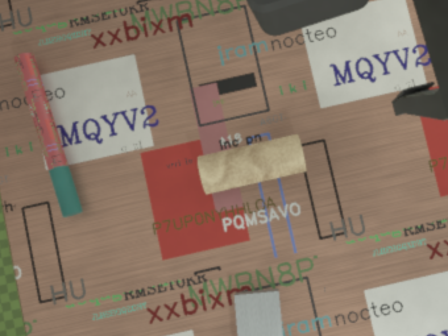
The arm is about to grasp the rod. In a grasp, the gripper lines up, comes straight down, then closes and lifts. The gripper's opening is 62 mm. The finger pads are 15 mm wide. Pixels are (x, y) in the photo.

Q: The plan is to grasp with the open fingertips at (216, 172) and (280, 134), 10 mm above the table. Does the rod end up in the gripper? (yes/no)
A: no
